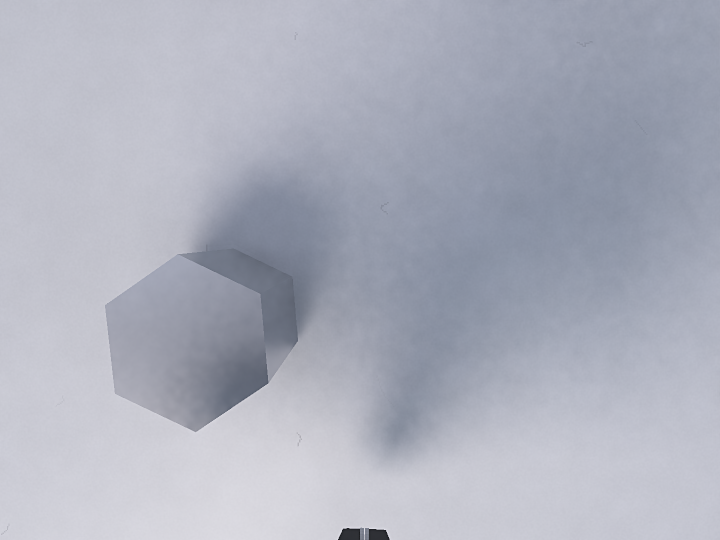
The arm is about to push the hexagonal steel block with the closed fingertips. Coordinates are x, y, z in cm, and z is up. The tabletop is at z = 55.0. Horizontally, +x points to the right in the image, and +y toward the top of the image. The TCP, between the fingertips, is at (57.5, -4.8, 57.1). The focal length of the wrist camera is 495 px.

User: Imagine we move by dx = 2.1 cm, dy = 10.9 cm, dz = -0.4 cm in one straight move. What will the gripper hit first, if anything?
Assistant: Nothing
